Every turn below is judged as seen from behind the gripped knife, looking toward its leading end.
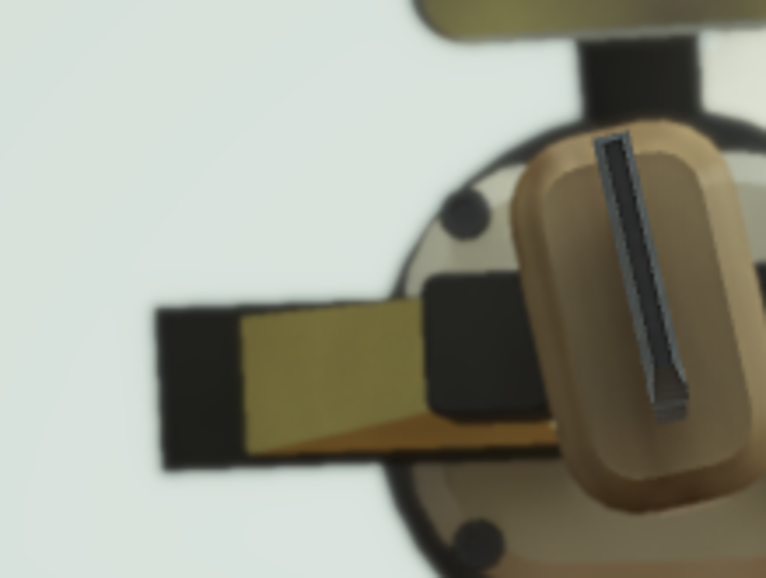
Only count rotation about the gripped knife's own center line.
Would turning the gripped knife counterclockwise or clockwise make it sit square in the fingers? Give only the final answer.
Counterclockwise

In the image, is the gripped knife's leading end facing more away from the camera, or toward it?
Toward
